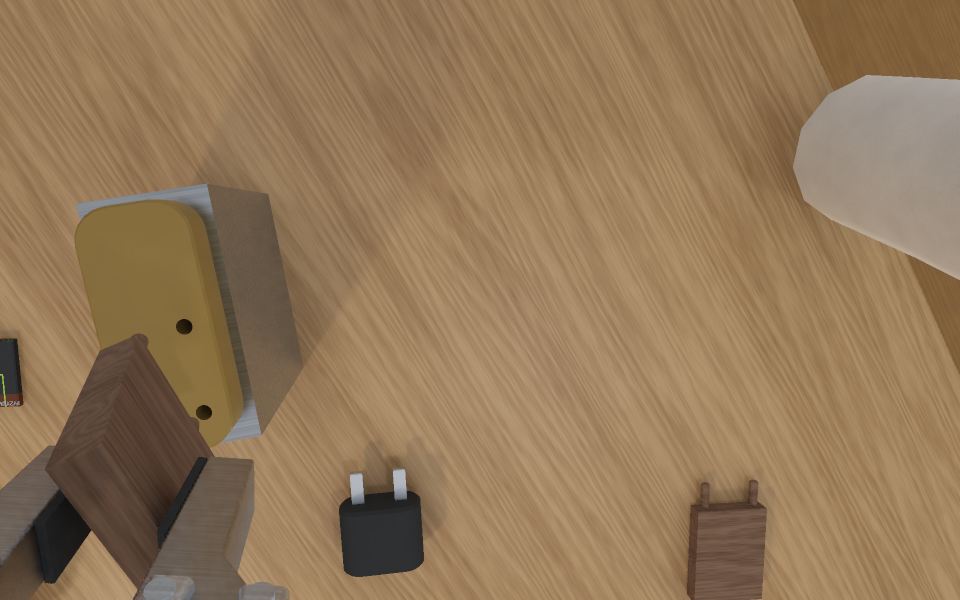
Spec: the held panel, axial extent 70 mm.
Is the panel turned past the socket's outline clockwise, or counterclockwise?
counterclockwise

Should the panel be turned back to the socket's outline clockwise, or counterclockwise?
clockwise

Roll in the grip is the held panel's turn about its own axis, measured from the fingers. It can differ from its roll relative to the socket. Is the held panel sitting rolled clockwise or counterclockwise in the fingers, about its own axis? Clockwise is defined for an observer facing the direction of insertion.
Counterclockwise

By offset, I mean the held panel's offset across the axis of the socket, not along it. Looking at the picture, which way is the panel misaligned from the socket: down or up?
Up

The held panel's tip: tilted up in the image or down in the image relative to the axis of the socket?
Up

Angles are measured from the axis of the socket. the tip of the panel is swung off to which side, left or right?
left

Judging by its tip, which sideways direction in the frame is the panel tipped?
Left
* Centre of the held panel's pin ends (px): (165, 383)
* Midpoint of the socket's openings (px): (194, 370)
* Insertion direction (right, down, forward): [-0.12, -0.13, 0.98]
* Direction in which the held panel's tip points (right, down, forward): [-0.35, -0.30, 0.89]
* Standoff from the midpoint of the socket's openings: 27 mm
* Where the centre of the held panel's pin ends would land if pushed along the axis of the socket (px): (195, 362)
